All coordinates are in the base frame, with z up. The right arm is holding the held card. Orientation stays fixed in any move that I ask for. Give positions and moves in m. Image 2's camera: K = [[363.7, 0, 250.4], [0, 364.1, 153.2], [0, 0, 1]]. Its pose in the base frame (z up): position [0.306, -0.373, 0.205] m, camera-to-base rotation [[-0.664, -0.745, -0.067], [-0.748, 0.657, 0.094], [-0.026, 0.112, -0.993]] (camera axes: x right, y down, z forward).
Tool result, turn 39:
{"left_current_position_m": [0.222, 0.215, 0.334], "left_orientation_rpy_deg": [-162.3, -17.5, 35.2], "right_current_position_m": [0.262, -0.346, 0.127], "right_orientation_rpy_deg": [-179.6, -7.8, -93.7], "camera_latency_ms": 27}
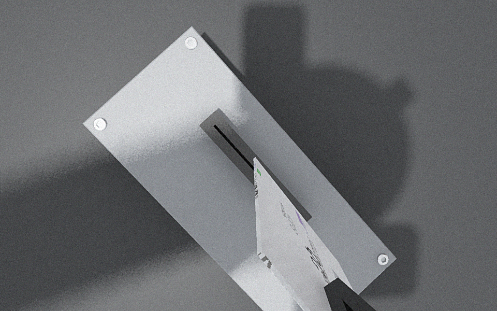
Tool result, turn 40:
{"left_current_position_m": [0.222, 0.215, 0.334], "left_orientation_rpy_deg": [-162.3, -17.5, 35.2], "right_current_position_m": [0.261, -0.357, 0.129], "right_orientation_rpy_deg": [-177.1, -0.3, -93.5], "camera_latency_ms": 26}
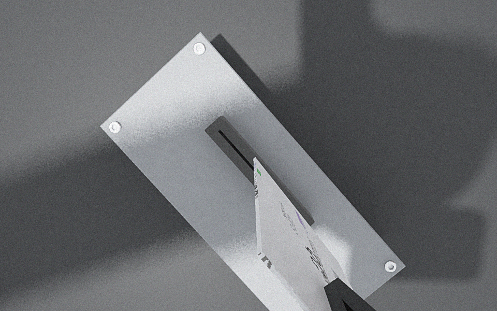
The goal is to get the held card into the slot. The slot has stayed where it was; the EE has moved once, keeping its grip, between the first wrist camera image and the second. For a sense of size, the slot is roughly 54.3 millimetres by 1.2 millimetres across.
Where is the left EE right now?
[0.222, 0.215, 0.334]
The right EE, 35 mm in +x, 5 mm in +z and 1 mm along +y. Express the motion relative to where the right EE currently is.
[0.035, 0.001, 0.005]
